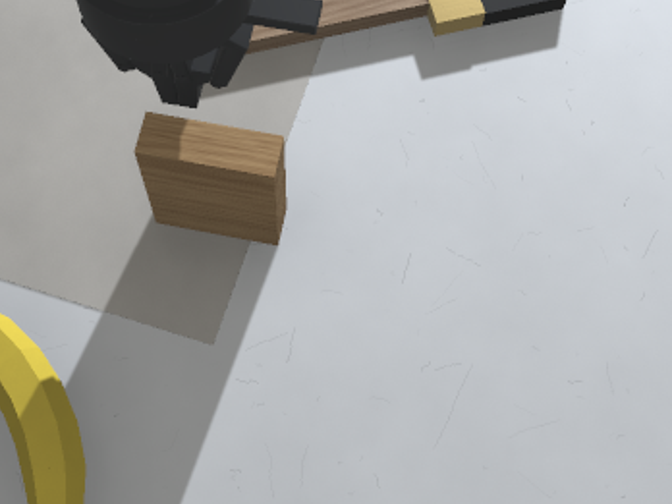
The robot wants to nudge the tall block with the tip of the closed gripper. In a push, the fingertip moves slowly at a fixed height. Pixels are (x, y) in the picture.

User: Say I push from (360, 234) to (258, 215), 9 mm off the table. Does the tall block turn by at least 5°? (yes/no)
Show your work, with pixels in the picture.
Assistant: In the picture, it goes mostly left.
The center of mass is at (215, 182). Projected to the push's height, it's at (220, 208).
The push's line passes through the center of mass.
Pushing left, through the center of mass, slides it with almost no turn.
Answer: no
